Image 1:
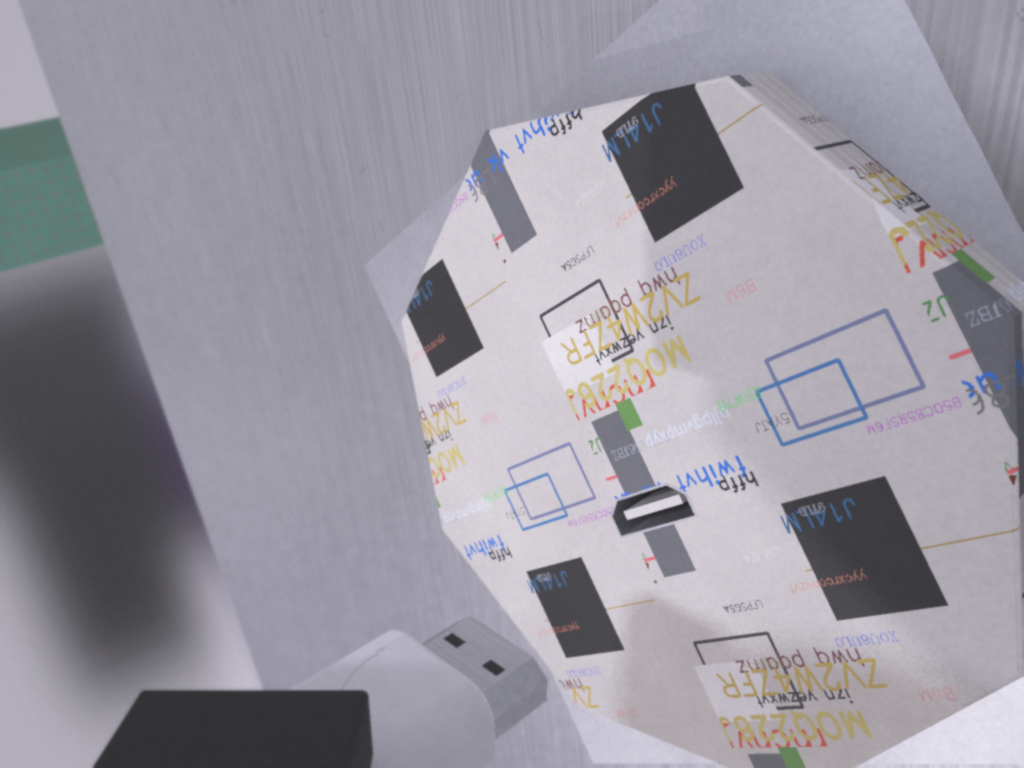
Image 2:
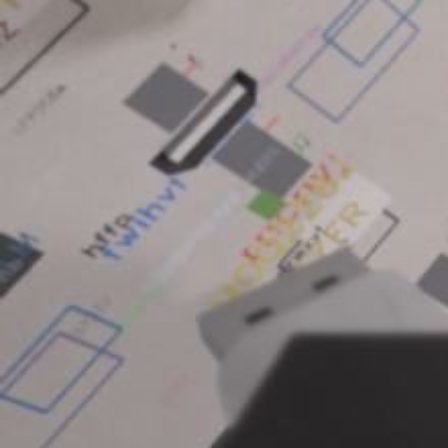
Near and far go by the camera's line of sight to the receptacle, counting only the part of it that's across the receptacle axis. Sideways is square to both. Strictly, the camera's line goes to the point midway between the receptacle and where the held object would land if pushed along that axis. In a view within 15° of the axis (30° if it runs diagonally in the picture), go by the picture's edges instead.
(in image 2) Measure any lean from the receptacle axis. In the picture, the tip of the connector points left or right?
left

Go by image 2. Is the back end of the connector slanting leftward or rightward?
It slants rightward.

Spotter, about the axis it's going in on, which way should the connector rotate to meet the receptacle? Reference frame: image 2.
Counterclockwise

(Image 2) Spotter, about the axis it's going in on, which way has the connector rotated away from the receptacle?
Clockwise

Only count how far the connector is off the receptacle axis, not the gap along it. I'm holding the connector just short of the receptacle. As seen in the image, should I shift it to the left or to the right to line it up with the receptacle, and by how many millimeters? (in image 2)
To the right, 5.8 mm

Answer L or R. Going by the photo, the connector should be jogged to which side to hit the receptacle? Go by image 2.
R

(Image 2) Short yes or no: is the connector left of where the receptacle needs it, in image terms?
Yes
